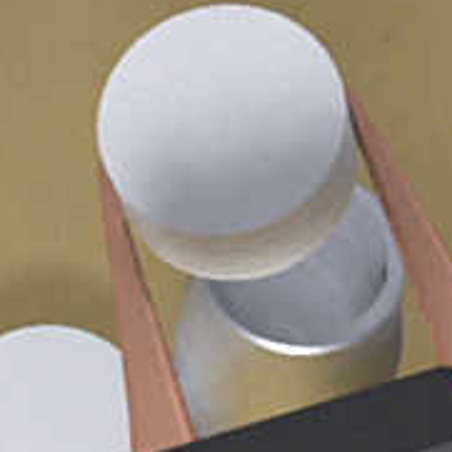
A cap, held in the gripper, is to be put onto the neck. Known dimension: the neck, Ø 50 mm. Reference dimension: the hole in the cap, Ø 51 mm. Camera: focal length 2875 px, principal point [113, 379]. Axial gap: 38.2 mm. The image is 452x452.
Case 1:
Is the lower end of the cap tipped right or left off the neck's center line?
right

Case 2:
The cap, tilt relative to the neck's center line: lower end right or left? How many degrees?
right, 10°

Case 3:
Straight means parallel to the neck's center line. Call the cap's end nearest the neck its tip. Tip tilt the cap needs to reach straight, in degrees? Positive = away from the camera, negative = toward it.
-7°

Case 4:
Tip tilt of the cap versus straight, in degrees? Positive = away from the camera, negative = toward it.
+7°

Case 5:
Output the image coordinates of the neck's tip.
[302, 256]

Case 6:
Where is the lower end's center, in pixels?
[237, 168]

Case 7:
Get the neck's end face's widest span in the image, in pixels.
203 px

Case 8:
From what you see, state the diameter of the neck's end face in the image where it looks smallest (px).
179 px

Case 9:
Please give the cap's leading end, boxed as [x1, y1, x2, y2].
[120, 59, 357, 279]

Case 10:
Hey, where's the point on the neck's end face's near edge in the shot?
[289, 346]

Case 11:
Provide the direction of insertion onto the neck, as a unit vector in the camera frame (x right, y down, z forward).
[-0.02, 0.42, 0.91]

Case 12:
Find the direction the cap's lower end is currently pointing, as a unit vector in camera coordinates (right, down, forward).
[0.17, 0.32, 0.93]

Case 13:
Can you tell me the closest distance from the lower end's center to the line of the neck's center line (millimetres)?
17.8 mm

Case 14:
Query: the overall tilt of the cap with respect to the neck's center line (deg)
13°
